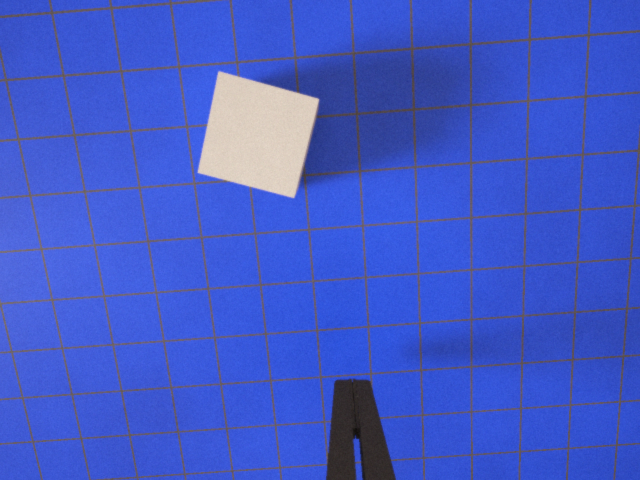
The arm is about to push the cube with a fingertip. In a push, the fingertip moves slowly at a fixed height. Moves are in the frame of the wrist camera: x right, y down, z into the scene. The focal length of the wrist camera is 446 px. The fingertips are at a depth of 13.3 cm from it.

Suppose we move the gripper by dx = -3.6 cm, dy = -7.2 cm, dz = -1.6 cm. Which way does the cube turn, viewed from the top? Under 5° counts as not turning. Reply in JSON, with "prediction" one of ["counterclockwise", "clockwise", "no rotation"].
{"prediction": "clockwise"}

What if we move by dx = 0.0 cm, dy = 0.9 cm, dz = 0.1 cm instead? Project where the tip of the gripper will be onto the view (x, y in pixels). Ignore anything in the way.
(351, 413)
